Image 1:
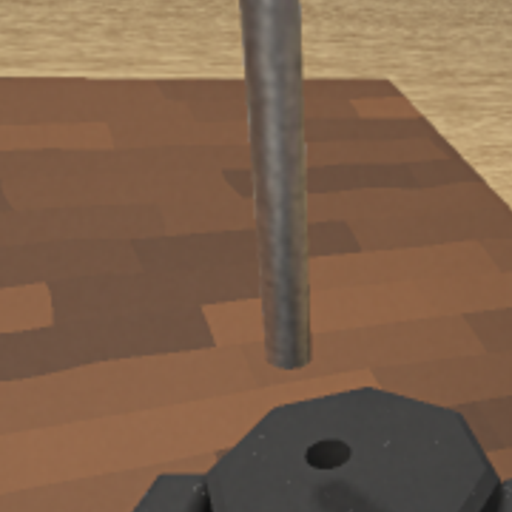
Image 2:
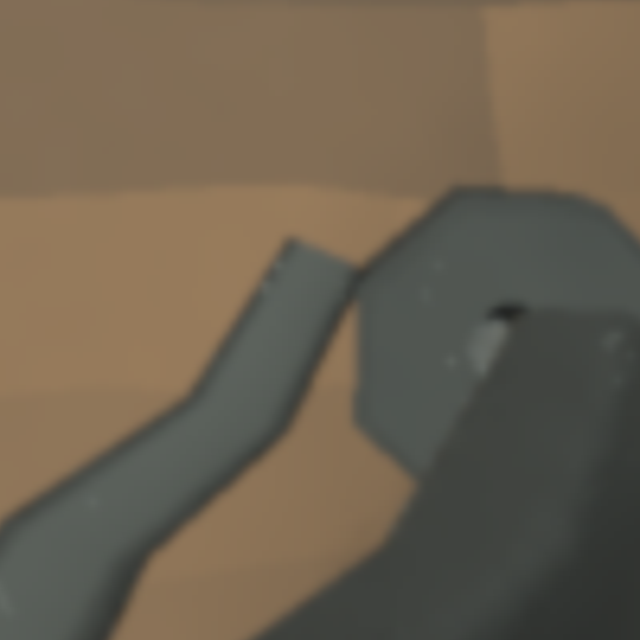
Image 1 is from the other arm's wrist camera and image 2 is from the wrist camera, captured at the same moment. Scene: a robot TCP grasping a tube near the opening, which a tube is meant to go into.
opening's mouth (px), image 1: [328, 454]
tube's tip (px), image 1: [288, 357]
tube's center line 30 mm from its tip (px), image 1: [274, 84]
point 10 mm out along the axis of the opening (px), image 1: [317, 394]
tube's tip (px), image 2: [494, 346]
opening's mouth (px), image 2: [512, 330]
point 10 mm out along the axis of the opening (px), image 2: [516, 340]
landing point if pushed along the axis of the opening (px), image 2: [488, 330]
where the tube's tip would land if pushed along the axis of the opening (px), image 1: [310, 458]
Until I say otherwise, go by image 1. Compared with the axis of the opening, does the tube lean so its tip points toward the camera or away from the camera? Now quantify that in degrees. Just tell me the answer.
toward, 1 degree
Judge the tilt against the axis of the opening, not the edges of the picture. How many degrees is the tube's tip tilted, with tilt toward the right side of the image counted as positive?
-8°
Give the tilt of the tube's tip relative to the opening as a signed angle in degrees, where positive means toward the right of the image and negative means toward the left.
-8°
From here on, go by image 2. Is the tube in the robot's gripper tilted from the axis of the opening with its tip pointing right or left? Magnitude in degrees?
left, 8 degrees
